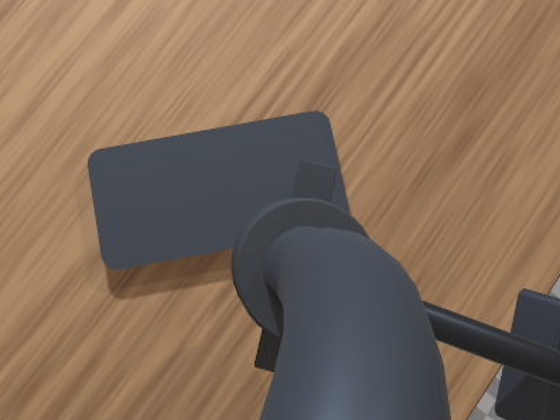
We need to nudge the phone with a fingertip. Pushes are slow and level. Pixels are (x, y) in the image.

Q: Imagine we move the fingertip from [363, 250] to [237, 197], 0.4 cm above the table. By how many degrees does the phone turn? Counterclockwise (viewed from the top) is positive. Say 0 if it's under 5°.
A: 20
